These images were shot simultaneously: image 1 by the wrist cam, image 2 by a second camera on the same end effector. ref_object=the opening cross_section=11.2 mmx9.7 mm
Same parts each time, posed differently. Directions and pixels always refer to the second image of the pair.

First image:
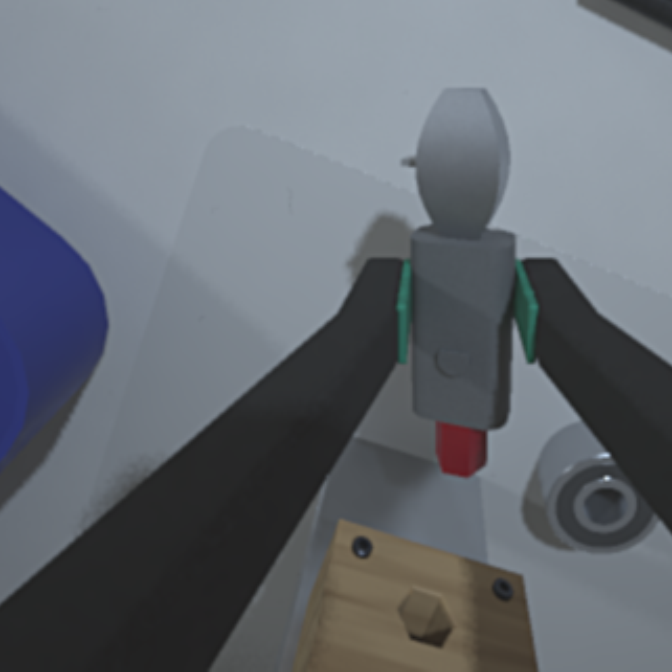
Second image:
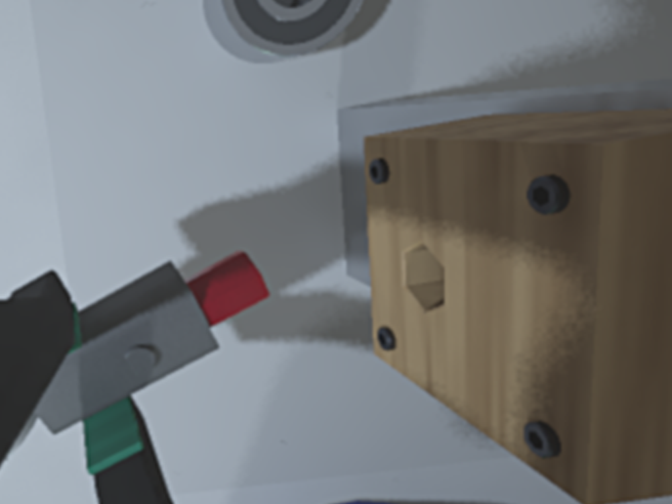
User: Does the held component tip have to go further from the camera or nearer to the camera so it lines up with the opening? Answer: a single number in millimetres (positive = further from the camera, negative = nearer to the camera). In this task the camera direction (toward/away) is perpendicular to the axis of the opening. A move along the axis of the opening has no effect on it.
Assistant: -16
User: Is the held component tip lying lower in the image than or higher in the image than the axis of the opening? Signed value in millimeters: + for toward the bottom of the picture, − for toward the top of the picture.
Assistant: -6
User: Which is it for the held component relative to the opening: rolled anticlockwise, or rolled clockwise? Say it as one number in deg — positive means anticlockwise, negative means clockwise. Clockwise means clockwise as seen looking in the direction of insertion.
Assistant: -17
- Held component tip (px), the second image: [254, 272]

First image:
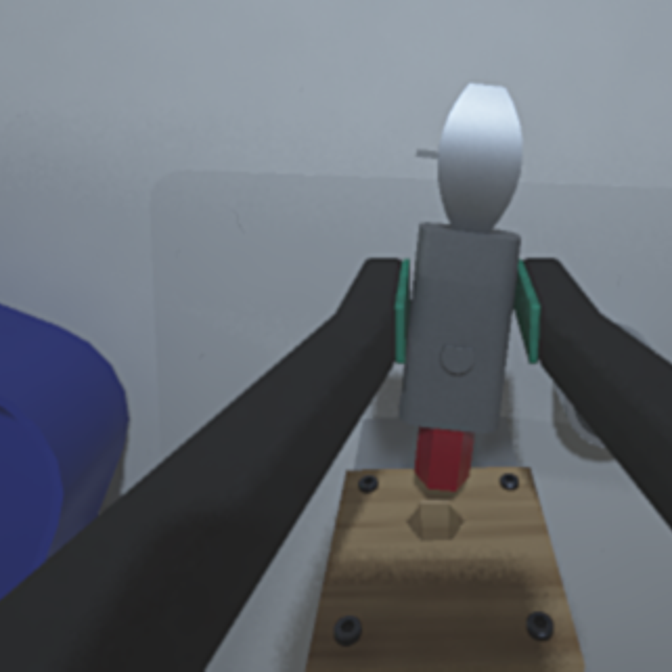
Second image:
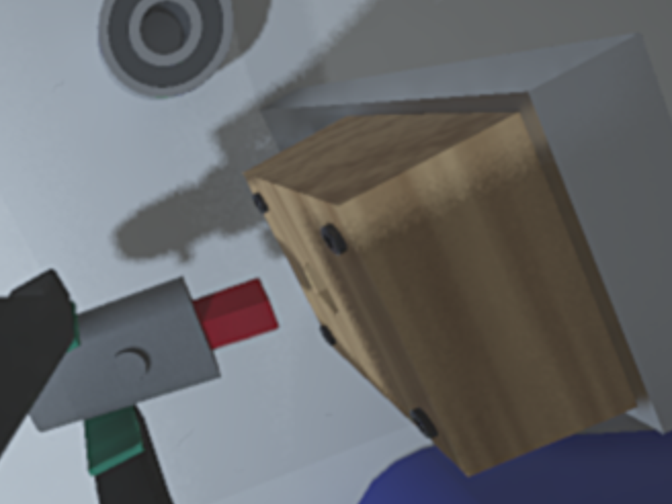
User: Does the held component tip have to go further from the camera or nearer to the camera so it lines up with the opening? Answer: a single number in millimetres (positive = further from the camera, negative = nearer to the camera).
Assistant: 0
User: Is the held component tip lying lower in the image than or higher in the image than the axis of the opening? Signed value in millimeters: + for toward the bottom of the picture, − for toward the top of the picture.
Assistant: -2
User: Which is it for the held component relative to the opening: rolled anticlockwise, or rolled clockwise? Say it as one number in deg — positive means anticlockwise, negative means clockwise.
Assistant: -1
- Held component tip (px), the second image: [269, 303]

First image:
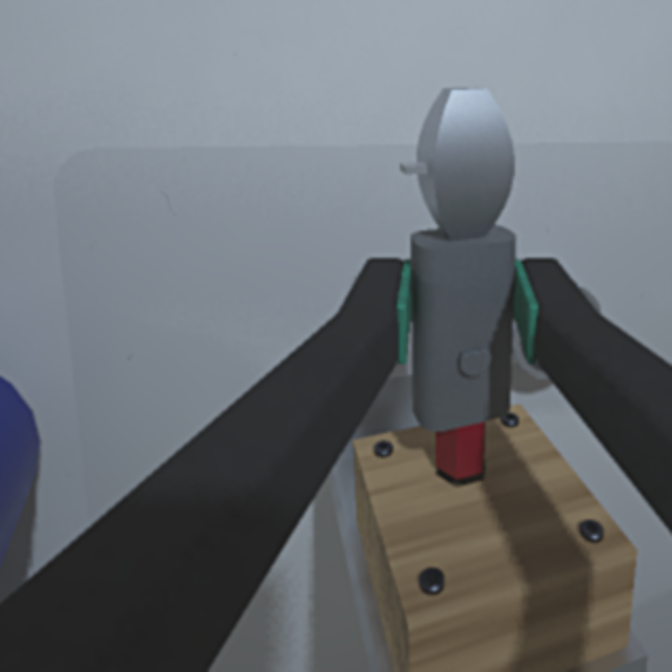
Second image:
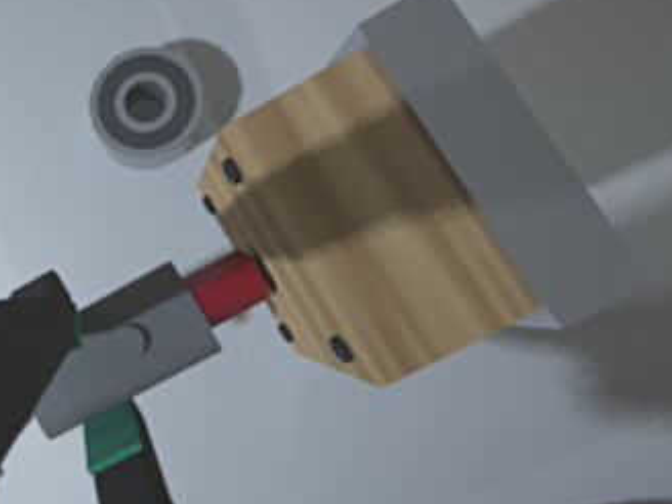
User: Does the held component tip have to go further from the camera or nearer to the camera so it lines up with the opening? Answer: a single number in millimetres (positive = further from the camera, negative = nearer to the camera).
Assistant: 0
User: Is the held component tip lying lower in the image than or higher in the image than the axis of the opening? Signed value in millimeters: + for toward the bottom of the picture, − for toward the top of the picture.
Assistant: 0
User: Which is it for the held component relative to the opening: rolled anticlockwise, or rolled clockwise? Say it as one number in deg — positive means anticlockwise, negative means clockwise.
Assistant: 0
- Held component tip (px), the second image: [254, 272]

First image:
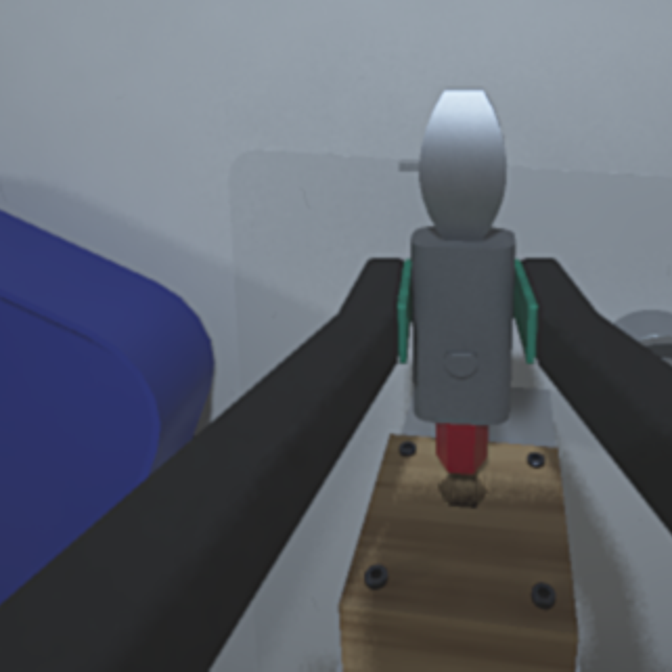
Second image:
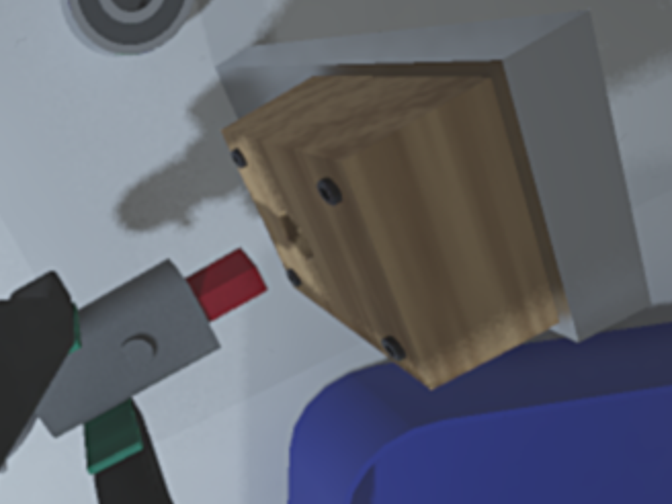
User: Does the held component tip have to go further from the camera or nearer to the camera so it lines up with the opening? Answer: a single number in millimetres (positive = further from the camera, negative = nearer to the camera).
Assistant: 3
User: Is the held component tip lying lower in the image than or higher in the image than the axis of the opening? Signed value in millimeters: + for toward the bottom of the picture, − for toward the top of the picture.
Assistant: 2
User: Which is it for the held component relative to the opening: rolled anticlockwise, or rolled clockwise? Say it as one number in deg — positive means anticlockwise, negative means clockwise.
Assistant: 2
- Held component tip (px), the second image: [252, 270]
